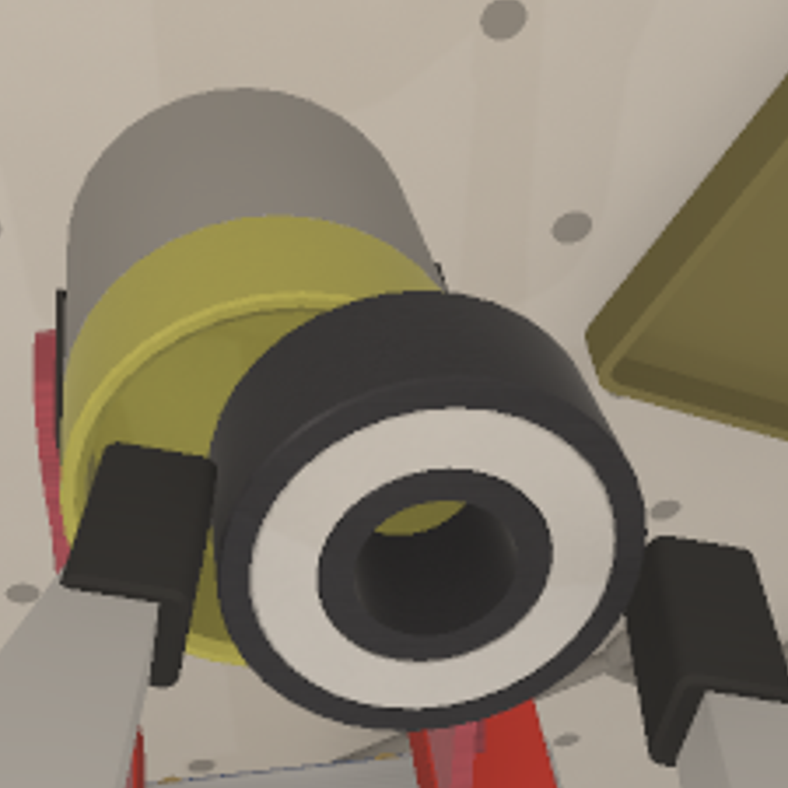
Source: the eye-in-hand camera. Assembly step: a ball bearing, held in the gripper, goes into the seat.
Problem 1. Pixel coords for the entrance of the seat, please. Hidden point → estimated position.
x=290, y=498

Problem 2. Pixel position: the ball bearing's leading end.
x=406, y=472

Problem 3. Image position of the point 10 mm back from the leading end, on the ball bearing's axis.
x=425, y=537

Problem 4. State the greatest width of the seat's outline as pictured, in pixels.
403 px

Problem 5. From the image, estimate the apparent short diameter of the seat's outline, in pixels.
330 px

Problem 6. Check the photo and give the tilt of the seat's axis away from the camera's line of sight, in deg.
34.7°

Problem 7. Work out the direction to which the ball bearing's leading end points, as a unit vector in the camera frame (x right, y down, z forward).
[-0.15, -0.57, 0.81]

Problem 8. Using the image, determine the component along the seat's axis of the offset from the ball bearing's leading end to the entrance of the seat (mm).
1.7 mm

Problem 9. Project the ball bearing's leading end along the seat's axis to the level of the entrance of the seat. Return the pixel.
x=402, y=462

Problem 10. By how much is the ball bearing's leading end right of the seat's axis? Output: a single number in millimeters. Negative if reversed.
10.4

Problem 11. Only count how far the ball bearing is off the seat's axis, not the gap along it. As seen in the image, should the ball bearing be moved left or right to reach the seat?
Left

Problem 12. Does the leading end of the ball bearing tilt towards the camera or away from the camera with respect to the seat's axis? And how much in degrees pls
Away, 1.1°

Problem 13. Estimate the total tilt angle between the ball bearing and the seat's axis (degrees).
1.2°
